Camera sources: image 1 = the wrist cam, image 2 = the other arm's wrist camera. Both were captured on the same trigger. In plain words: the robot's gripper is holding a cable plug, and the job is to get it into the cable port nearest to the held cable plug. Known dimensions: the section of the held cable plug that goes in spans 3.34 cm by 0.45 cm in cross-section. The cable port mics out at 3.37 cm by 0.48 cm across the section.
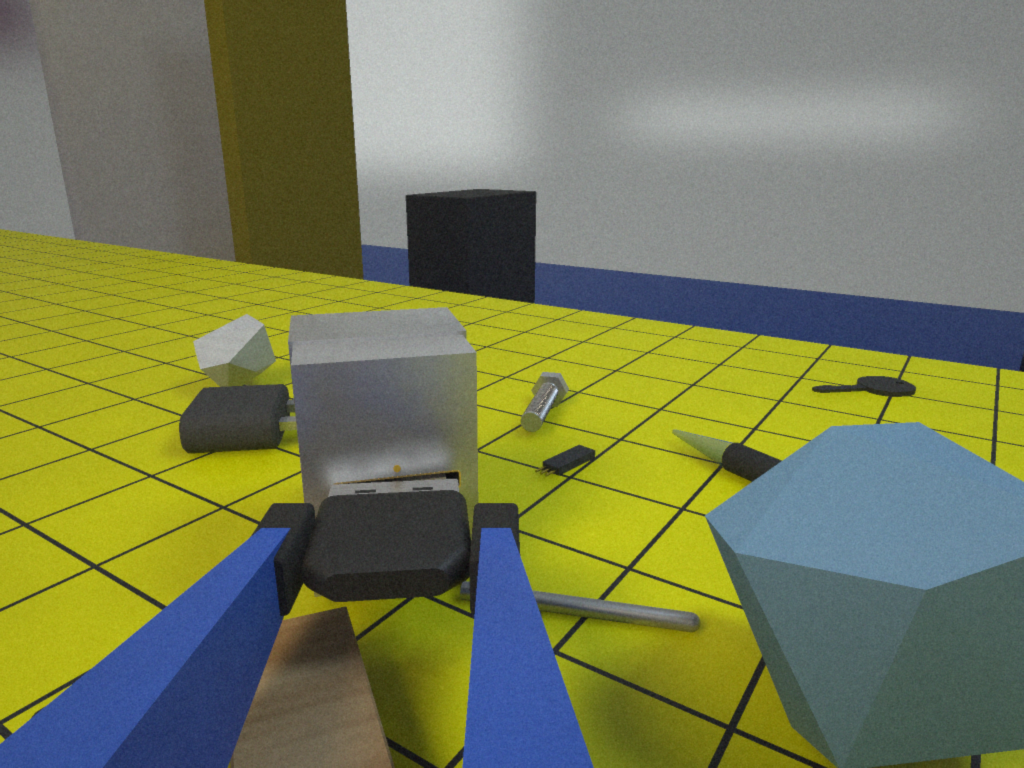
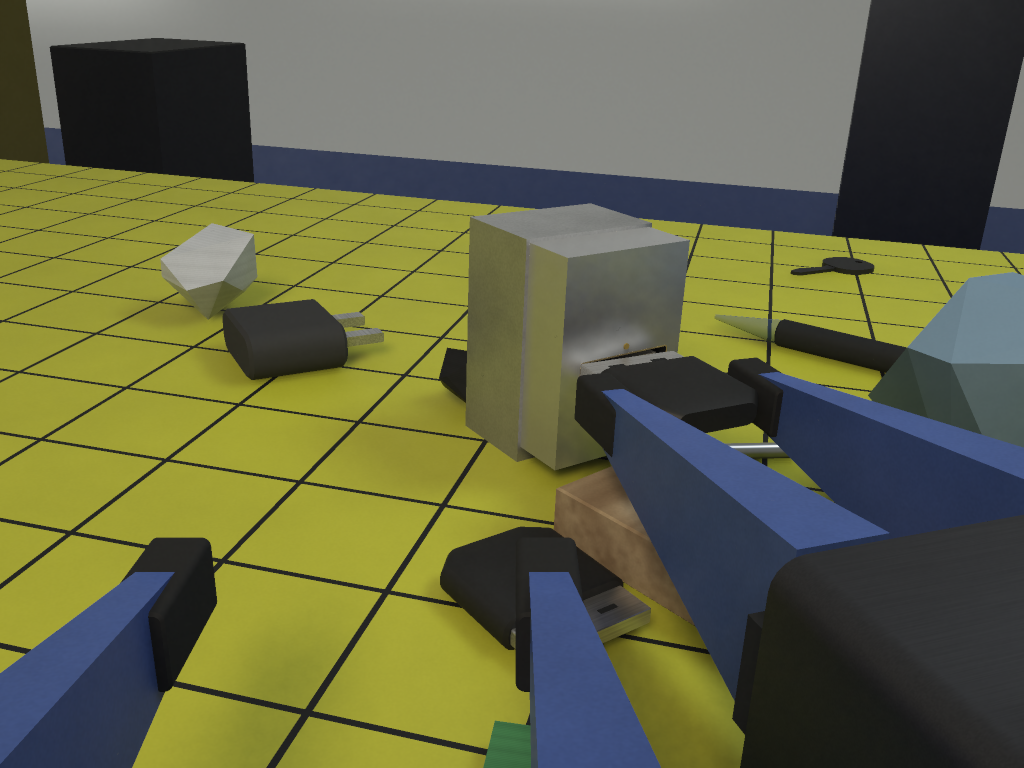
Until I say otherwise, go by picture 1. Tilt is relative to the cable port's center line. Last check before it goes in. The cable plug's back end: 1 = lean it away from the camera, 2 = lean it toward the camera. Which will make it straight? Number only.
1

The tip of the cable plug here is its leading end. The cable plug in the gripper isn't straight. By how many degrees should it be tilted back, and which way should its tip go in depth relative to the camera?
2°, tip toward the camera

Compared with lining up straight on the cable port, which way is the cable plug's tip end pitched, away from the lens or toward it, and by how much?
Away from the lens, 2°

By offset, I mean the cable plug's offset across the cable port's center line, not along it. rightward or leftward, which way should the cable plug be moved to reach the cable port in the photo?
rightward

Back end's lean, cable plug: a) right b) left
b

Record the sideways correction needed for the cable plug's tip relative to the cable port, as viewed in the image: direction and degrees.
Left, 8°

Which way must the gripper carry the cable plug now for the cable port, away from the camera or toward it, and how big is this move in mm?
Away from the camera, 0.6 mm.
